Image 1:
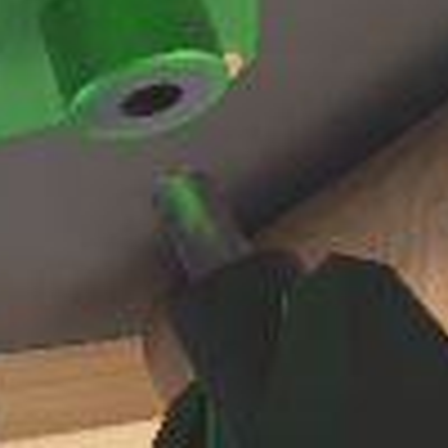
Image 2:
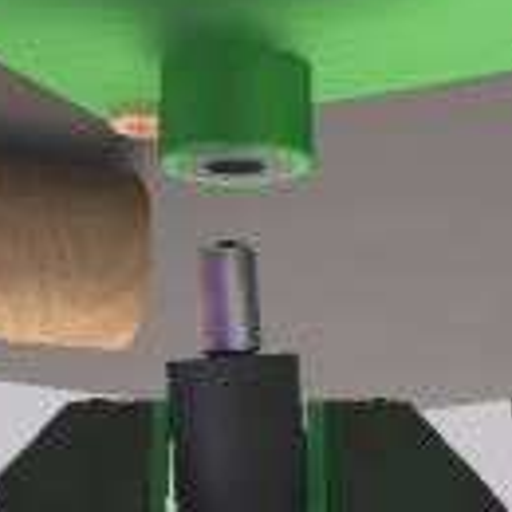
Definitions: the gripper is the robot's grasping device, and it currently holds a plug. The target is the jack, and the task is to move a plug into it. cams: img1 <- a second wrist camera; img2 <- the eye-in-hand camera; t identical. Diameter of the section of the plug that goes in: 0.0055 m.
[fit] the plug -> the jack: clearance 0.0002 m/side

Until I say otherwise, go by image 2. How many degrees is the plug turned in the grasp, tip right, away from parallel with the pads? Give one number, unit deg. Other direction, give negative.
-4
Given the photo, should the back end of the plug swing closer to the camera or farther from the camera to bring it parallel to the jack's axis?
closer
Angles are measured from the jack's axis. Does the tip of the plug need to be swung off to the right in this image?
Yes.
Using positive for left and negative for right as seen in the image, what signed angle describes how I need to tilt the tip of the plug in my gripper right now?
-4°
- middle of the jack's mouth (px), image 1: [151, 100]
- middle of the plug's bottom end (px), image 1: [175, 179]
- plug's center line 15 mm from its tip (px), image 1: [254, 327]
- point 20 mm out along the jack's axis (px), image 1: [225, 305]
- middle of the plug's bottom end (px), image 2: [224, 242]
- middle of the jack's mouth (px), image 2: [235, 166]
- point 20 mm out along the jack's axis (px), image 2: [234, 374]
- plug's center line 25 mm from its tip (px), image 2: [242, 506]
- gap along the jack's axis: 0.007 m
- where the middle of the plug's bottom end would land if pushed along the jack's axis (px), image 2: [224, 167]
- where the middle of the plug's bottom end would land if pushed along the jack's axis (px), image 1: [149, 106]
